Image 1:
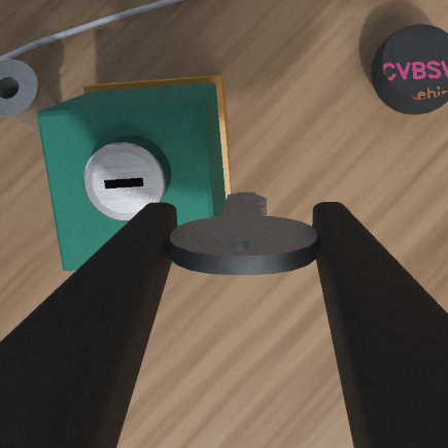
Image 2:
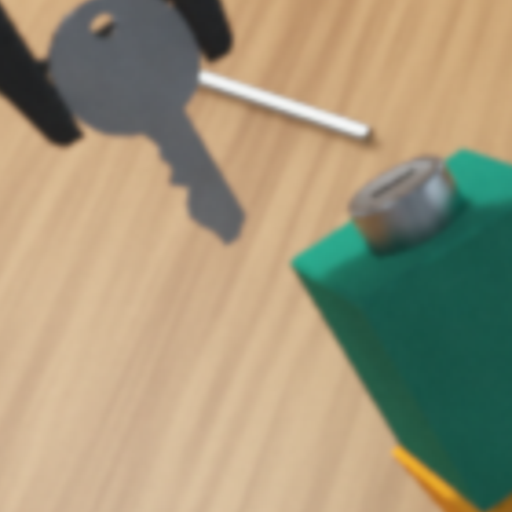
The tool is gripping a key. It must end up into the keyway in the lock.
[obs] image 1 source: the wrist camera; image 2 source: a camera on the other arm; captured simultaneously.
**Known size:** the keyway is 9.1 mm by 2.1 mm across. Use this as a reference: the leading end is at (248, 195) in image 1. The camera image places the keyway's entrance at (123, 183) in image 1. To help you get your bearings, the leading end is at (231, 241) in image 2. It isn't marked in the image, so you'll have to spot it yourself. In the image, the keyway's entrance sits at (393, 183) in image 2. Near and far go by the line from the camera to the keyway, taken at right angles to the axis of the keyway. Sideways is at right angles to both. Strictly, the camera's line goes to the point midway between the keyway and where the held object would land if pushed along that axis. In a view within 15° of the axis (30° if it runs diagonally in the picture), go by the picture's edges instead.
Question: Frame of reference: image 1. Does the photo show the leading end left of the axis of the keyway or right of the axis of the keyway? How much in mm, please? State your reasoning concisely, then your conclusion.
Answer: Leading end at (248, 195), keyway at (123, 183)
Gap along the axis ≈ 6.0 mm
Pushed straight in, it lands at (248, 188)
Its miss has a component of 116.2 px right
Scale that way ≈ 4.33 px/mm
Offset = 116.2 / 4.33 = 26.8 mm
Answer: right, 26.8 mm
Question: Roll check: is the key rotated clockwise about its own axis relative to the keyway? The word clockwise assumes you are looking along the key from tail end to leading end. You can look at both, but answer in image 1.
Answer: yes
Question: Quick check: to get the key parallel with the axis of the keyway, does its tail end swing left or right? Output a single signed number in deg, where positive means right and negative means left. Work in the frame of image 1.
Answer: +3
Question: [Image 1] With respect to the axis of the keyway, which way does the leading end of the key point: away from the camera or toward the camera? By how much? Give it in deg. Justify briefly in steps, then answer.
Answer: If it were straight, the key would be seen about 17° from end-on
It's seen about 12° from end-on
Its tail end leans 17 - 12 = 5° toward the camera, so its leading end points away from the camera
Answer: away, 5 degrees
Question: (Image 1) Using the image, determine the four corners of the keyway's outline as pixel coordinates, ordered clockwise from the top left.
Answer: (103, 180), (142, 177), (143, 186), (105, 188)
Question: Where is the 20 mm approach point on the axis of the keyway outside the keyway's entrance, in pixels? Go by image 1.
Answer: (100, 210)
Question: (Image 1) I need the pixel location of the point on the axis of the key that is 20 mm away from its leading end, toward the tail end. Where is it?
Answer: (246, 217)
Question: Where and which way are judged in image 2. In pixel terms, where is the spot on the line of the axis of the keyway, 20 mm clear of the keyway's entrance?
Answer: (338, 84)
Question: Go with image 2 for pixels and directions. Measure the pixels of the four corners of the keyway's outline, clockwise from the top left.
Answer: (370, 196), (413, 168), (417, 170), (374, 198)
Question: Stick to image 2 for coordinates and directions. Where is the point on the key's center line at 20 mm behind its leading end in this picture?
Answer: (173, 143)
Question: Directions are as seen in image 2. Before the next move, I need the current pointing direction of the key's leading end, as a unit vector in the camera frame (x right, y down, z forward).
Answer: [0.38, 0.80, 0.47]
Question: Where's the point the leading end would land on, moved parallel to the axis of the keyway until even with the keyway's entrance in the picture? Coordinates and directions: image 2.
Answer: (249, 270)
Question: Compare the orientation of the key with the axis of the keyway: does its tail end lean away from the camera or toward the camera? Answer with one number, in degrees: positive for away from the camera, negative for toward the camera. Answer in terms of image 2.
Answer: -5
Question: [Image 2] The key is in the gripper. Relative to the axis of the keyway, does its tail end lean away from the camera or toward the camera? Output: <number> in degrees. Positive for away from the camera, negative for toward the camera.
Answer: -5
